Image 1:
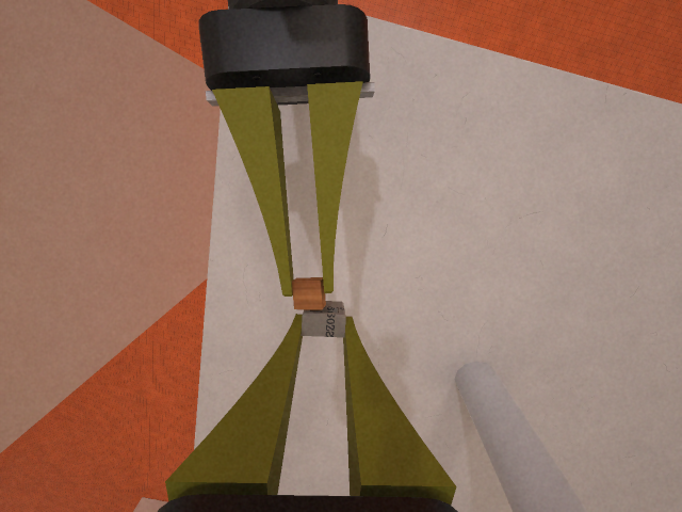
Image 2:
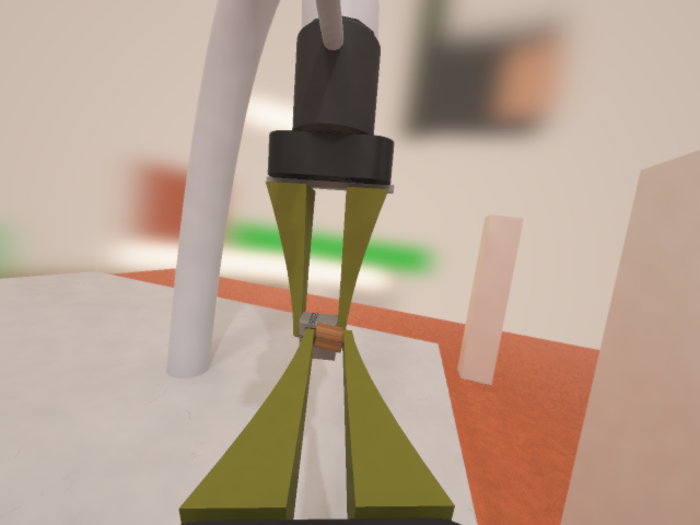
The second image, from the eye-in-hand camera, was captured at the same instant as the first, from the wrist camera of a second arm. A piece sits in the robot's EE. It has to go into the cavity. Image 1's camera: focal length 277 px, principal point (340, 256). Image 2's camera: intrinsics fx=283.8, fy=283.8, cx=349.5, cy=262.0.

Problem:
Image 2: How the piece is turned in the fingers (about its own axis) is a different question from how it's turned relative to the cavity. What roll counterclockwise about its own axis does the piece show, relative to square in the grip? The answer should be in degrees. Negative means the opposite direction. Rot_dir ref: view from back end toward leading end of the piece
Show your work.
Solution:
Across its leading end, its midline runs from (316, 326) to (341, 332)
Square in the fingers, that would run from (316, 329) to (341, 330)
So it's rolled about 14° clockwise
So: -14

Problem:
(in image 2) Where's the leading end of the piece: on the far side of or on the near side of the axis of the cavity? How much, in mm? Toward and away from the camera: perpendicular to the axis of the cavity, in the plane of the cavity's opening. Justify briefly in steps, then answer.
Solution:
Image 2: leading end at (329, 329), cavity at (317, 334)
Image 1: leading end at (310, 307), cavity at (323, 309)
Let g be the gap along the axis, d the offset away from image 2's camera, and s the offset to the right in image 2
s ≈ 7.5 mm
In image 2 it looks -5.9 mm out along the axis: 0.55 g + 0.83 d - 0.02 s = -5.9
In image 1 it looks 1.2 mm out along the axis: 0.95 g + 0.31 d + 0.08 s = 1.2
Solving: g = 3.7 mm, d = -9.4 mm
So: near side, 9.4 mm

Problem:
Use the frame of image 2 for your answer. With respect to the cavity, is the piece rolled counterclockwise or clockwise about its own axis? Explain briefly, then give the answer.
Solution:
Across its leading end, its midline runs from (316, 326) to (341, 332)
Matched to the cavity, that would run from (316, 329) to (341, 330)
So it's rolled about 14° clockwise
So: clockwise
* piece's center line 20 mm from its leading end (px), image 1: (307, 279)
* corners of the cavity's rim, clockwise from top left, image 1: (309, 306), (338, 308), (338, 312), (308, 311)
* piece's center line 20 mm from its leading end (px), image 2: (328, 344)
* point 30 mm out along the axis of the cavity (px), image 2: (309, 357)
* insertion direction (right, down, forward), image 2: [0.08, -0.30, 0.95]
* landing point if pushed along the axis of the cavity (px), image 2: (329, 327)
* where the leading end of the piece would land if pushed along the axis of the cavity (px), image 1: (310, 312)
